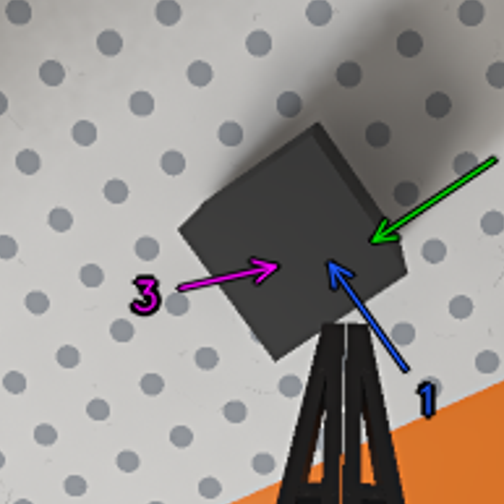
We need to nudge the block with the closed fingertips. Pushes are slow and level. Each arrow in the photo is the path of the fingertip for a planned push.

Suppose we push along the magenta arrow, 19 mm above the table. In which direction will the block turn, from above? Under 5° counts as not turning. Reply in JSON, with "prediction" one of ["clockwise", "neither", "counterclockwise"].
{"prediction": "counterclockwise"}
